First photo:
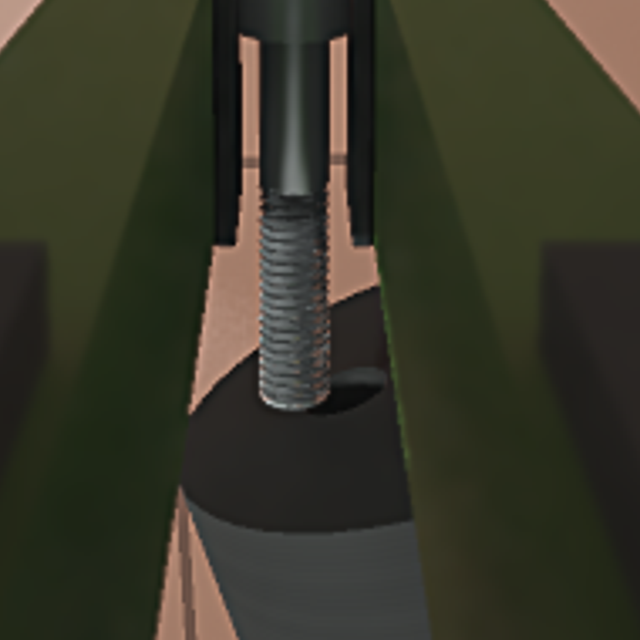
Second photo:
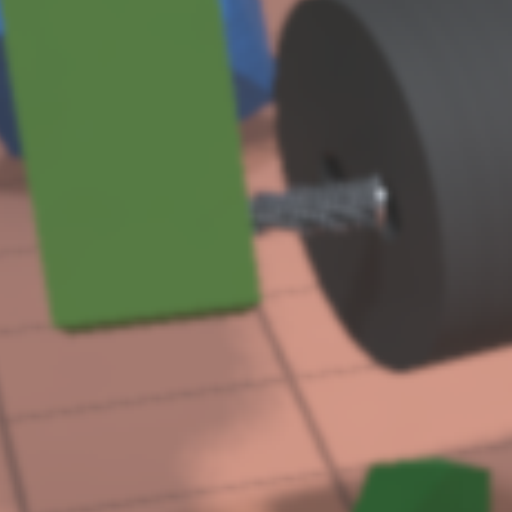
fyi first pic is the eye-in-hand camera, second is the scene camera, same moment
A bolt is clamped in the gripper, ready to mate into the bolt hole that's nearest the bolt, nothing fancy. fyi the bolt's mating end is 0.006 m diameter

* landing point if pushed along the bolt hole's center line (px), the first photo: (302, 416)

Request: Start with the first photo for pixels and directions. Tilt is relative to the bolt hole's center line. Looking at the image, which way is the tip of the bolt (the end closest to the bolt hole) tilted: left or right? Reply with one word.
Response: left

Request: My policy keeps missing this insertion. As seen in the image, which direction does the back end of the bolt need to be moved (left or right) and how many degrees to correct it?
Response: Left, 19 degrees

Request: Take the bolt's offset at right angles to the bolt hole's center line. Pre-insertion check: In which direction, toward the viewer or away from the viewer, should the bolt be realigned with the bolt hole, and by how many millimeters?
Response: Away from the viewer, 1.7 mm

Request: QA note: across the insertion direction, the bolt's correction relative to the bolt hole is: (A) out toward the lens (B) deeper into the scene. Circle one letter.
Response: B
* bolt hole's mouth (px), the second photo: (384, 209)
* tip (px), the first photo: (294, 394)
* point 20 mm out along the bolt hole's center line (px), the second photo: (225, 244)

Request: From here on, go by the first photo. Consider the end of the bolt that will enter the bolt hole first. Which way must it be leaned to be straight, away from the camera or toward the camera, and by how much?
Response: Toward the camera, 3°

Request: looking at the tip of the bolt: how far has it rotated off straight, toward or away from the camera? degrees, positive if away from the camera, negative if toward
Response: +3°
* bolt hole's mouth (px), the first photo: (344, 390)
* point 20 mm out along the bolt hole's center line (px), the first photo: (267, 177)
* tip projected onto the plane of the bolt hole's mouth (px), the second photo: (396, 197)
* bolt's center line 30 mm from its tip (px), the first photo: (294, 46)
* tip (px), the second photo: (380, 200)

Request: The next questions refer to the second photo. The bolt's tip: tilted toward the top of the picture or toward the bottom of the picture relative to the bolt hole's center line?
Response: down

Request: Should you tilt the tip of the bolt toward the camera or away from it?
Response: away

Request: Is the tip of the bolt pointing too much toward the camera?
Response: Yes
